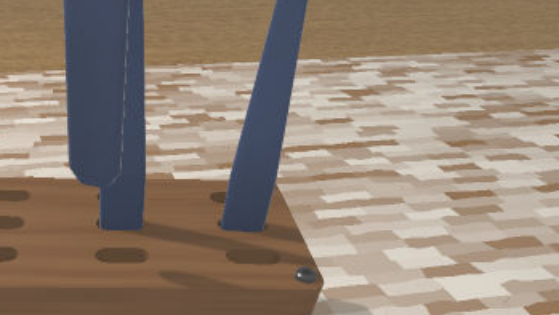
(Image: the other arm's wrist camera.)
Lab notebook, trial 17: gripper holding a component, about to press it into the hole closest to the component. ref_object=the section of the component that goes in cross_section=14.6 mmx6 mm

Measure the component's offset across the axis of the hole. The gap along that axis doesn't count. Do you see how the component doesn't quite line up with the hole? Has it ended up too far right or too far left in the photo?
It's ended up too far left.

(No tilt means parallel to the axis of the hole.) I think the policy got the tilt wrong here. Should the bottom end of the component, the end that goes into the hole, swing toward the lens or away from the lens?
toward

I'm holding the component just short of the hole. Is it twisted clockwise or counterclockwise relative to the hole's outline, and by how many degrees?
Clockwise, 19 degrees.

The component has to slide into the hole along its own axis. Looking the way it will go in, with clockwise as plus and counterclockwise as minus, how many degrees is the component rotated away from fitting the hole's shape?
+19°
